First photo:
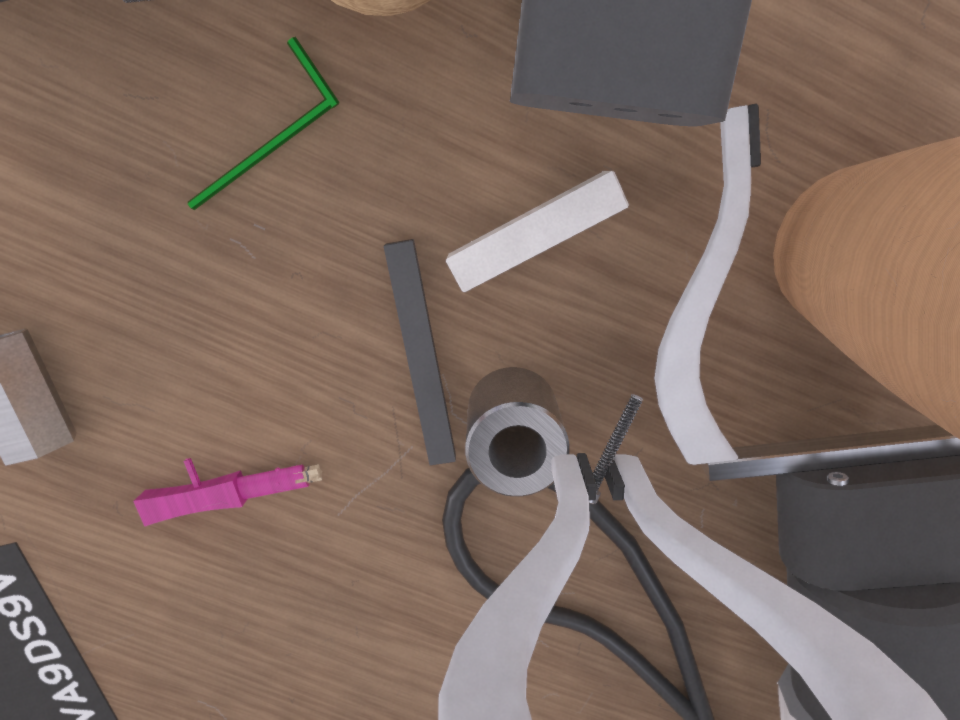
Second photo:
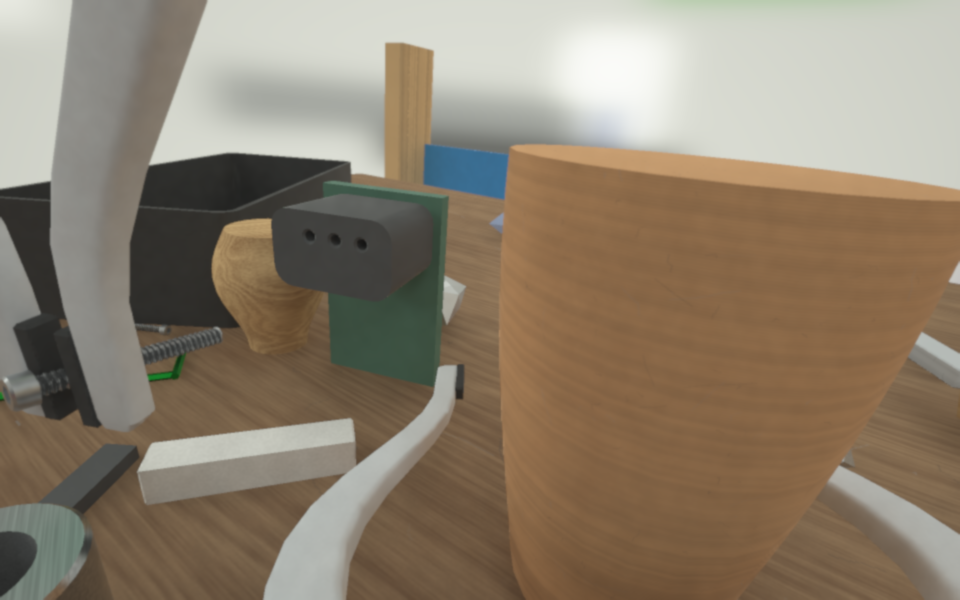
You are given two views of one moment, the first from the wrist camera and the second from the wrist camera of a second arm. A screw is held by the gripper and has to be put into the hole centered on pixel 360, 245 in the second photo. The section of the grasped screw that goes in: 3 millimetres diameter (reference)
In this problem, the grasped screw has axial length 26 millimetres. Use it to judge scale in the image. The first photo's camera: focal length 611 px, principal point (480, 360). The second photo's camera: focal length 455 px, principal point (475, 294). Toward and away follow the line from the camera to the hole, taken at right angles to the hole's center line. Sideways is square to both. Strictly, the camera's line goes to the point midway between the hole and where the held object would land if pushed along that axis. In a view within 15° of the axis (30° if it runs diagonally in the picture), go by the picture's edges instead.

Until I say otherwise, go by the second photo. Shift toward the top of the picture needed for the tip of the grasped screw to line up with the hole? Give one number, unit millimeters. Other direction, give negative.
4.1

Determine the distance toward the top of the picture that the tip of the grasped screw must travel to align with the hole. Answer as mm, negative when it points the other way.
4.1

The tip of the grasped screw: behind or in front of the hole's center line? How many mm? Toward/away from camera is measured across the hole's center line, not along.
in front, 3.8 mm

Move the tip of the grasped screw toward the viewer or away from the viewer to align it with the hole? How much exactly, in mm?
away, 3.8 mm

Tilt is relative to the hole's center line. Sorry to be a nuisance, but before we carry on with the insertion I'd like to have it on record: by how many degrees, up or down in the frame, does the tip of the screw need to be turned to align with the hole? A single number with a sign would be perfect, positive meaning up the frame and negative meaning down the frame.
+11°

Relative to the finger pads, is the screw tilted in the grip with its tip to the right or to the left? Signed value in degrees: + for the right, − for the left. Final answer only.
23

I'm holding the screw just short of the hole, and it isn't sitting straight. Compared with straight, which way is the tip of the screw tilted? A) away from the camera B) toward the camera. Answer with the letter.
B
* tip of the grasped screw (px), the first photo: (637, 396)
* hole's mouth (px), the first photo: (669, 115)
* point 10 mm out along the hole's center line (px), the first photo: (659, 171)
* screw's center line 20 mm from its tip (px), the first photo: (598, 475)
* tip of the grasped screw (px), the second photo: (218, 335)
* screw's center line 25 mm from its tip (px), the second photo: (20, 391)
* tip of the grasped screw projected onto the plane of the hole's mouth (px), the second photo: (377, 252)
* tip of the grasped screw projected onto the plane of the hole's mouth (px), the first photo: (695, 120)
